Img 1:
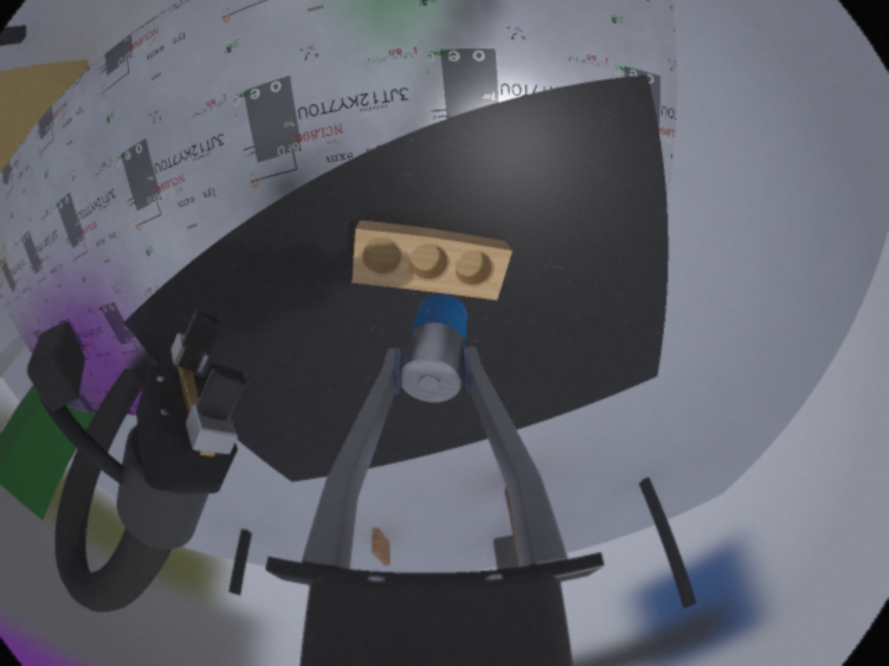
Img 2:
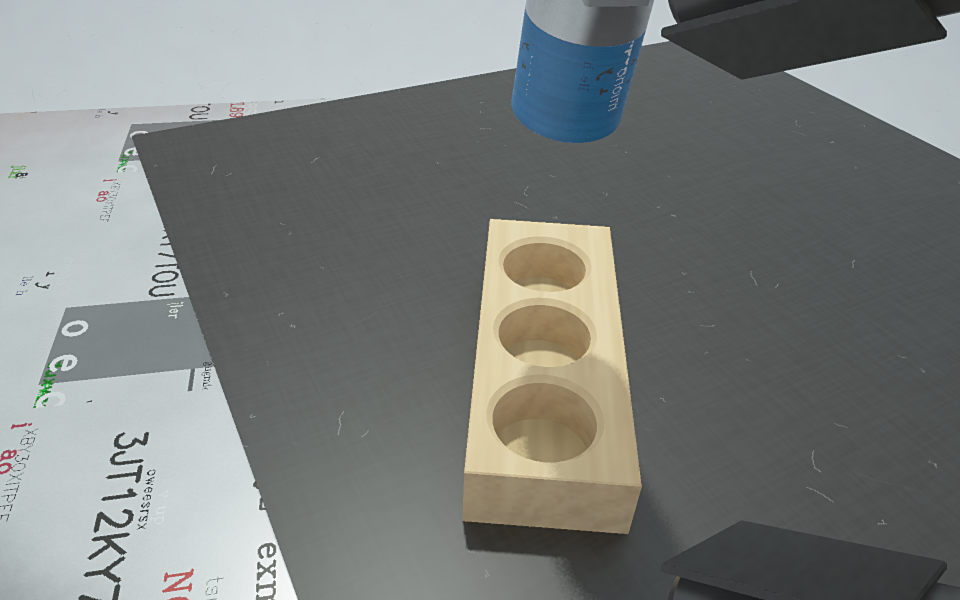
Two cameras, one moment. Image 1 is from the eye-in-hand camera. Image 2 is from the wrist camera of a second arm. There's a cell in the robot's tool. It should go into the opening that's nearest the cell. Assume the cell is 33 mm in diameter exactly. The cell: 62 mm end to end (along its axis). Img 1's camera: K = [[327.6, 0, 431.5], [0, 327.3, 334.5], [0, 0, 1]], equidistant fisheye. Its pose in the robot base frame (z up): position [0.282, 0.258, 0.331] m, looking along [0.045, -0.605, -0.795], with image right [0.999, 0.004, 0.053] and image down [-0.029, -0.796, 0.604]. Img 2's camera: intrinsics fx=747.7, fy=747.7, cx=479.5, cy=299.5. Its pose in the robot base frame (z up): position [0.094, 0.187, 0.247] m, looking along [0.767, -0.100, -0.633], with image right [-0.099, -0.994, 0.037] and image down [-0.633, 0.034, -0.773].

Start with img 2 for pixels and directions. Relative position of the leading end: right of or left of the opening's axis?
left
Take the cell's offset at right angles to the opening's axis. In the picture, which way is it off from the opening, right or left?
left
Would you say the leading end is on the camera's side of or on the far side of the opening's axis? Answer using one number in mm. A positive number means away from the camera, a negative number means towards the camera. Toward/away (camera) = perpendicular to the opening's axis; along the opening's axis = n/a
+5.3
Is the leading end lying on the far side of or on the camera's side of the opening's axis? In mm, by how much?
5.3 mm to the far side
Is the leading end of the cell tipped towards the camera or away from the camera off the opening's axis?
away
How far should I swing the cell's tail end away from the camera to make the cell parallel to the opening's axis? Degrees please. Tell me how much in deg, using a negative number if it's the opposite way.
+10
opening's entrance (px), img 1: (428, 263)
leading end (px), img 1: (442, 315)
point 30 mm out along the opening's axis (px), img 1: (430, 278)
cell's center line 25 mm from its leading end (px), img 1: (437, 338)
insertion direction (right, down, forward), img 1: [-0.05, -0.60, 0.80]
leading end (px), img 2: (566, 109)
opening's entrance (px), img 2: (545, 330)
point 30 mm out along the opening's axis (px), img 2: (553, 264)
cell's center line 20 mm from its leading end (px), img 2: (578, 49)
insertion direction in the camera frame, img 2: [-0.04, 0.77, 0.63]
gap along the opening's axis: 83.7 mm
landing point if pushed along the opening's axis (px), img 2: (541, 320)
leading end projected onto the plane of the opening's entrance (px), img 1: (434, 262)
